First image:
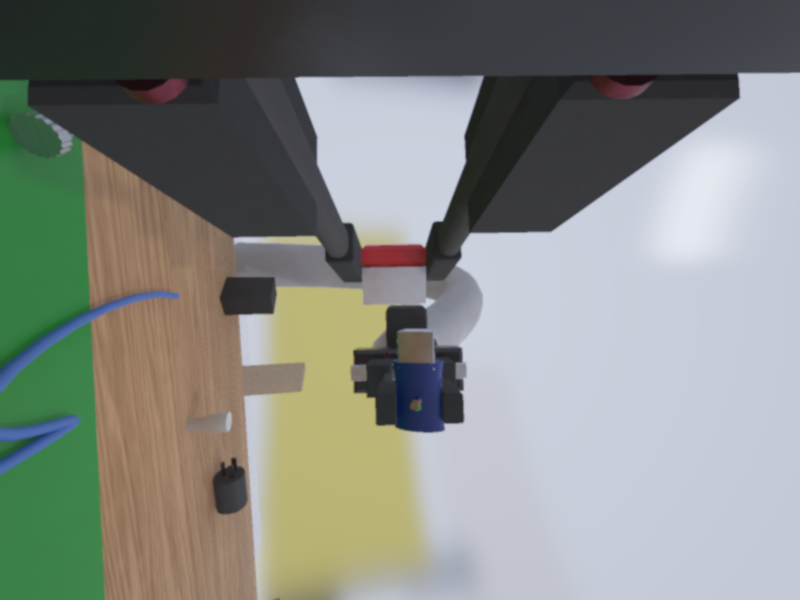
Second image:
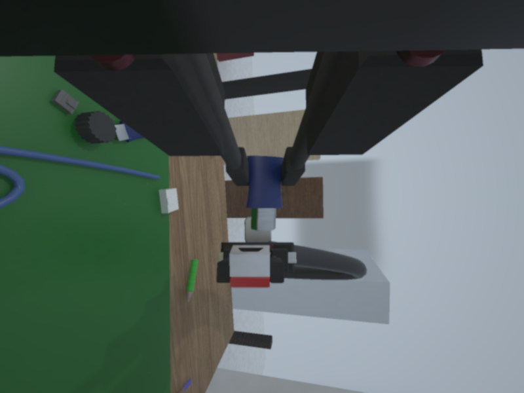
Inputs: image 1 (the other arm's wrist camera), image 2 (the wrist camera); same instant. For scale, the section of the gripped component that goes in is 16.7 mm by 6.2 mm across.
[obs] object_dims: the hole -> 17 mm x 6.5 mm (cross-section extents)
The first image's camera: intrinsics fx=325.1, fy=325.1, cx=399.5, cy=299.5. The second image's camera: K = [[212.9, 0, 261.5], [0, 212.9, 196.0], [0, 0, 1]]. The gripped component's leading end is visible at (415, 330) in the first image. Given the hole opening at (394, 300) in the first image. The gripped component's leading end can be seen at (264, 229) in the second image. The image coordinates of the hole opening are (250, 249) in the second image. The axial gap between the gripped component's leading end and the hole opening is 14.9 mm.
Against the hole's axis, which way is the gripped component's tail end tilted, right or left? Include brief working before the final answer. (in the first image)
Leading end at (415, 330)
30 mm back along its center line: (418, 393)
If it were straight, that would be at (416, 390)
The difference has a component of 1.7 px right
At about 2.13 px/mm, that's 1.7 / 2.13 = 0.8 mm
Its tail end leans asin(0.8 / 30) = 2° that way, so its leading end points left
=> right
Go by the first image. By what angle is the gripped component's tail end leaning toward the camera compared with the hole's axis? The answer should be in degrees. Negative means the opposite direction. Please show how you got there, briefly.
Leading end at (415, 330)
30 mm back along its center line: (418, 393)
If it were straight, that would be at (416, 390)
The difference has a component of 3.3 px toward the camera
At about 1.05 px/mm, that's 3.3 / 1.05 = 3.1 mm
Its tail end leans asin(3.1 / 30) = 6° that way, so its leading end points away from the camera
=> 6
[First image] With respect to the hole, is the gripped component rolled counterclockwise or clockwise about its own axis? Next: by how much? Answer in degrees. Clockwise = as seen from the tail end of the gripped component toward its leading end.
14 deg counterclockwise
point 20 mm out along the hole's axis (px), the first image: (395, 344)
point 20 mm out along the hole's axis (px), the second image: (249, 220)
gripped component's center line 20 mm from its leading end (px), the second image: (264, 198)
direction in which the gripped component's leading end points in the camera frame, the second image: [-0.02, 1.00, 0.04]
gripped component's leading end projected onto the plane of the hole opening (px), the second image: (264, 251)
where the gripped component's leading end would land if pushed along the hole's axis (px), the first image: (415, 298)
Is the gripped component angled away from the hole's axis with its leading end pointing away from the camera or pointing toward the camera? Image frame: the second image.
toward
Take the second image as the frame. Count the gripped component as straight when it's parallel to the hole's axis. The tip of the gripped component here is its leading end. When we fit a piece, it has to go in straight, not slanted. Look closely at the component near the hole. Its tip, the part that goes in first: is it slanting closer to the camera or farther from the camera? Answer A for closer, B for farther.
A
